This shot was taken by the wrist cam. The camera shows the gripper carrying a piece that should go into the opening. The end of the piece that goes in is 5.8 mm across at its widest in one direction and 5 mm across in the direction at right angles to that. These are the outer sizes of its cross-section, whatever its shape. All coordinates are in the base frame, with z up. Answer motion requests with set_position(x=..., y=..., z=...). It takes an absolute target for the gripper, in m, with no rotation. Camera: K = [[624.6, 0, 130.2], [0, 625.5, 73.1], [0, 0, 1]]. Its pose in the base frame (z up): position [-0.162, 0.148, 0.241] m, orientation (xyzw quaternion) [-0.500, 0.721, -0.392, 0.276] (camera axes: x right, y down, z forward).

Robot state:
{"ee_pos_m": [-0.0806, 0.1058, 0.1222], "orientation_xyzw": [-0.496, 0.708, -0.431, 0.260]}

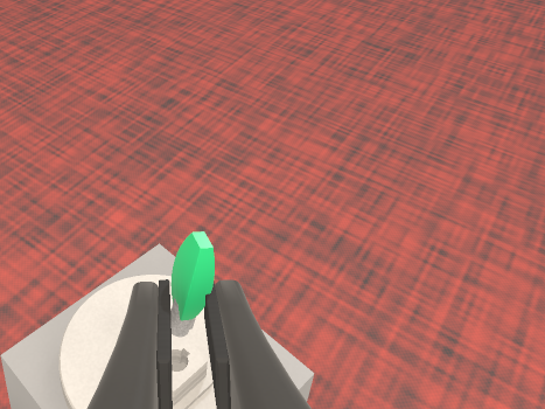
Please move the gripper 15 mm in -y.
set_position(x=-0.0806, y=0.0908, z=0.1222)

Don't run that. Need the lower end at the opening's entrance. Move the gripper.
set_position(x=-0.0806, y=0.1058, z=0.1101)
